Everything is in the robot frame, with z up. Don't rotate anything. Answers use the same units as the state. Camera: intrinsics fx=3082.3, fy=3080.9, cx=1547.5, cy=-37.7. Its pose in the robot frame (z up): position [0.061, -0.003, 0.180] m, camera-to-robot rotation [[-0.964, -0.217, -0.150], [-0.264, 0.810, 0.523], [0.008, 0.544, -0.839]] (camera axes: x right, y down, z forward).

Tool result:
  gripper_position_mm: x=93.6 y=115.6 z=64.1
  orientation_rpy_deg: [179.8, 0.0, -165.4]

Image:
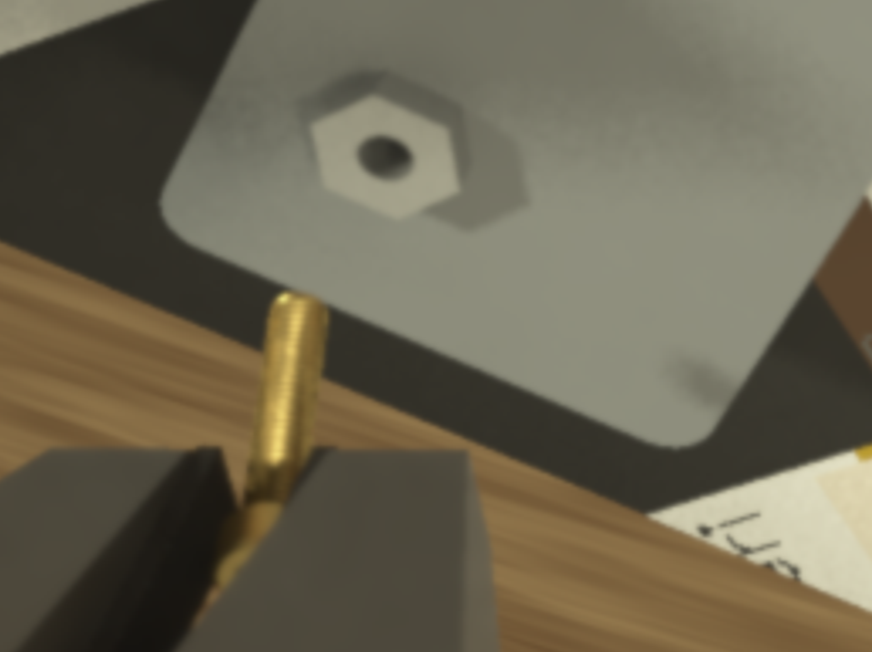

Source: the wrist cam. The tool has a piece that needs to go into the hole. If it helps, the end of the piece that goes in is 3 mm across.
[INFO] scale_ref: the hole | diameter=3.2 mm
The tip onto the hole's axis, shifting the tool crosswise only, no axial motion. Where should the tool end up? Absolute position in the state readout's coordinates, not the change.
x=92.4 y=112.7 z=64.1
